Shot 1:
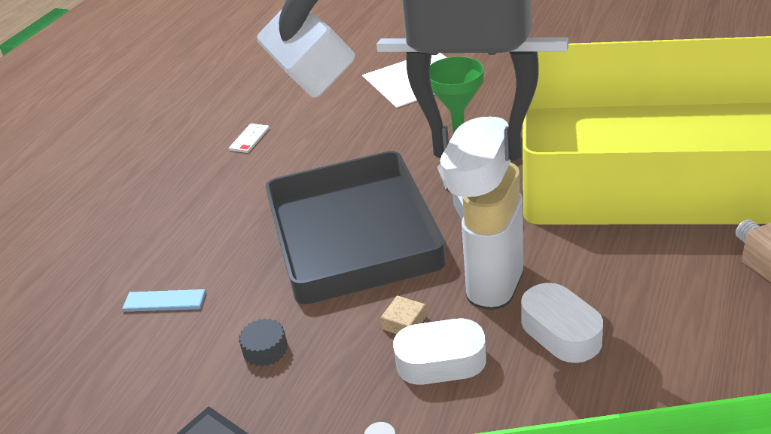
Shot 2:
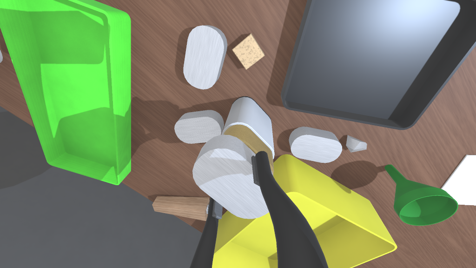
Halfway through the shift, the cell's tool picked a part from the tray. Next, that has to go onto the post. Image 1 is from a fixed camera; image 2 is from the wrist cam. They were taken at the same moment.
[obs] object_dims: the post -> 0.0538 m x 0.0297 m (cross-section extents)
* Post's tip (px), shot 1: [491, 182]
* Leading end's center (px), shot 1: [481, 168]
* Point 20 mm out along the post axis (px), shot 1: [490, 158]
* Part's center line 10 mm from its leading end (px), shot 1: [477, 155]
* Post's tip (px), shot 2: [246, 162]
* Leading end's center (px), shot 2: [237, 168]
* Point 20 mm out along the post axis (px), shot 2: [244, 180]
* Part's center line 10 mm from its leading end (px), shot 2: [236, 177]
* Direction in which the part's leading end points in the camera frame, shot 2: [0.03, -0.40, 0.92]
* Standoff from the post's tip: 18.6 mm
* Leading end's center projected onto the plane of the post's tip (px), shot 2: [240, 153]
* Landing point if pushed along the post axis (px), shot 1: [482, 191]

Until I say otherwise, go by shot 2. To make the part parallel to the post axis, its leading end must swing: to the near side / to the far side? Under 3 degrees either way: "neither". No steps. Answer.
Near side

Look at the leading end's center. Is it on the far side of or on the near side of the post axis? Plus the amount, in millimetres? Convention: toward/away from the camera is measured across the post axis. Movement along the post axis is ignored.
9.2 mm to the near side

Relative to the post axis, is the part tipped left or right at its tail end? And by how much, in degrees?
4 degrees right

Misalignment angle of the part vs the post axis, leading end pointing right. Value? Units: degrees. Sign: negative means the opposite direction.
-4

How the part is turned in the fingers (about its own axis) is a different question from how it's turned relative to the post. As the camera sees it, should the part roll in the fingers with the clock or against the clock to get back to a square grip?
against the clock

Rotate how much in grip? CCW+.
+7°

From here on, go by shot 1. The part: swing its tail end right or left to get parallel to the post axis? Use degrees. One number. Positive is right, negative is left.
9

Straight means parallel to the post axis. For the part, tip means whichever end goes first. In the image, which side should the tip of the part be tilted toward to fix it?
Left

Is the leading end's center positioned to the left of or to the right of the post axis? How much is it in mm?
6.2 mm left
